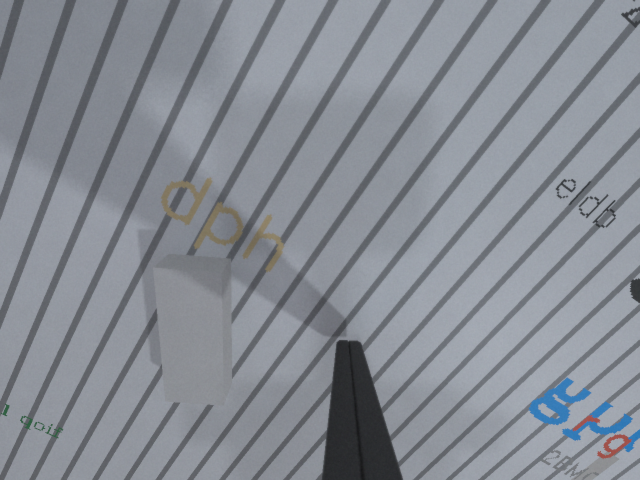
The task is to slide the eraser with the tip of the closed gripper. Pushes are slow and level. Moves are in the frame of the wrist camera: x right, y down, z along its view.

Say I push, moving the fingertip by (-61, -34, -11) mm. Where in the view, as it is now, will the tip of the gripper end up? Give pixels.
(159, 251)

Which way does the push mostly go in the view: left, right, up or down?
left

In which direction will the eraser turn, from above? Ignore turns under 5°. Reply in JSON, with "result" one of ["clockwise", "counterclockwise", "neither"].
{"result": "counterclockwise"}
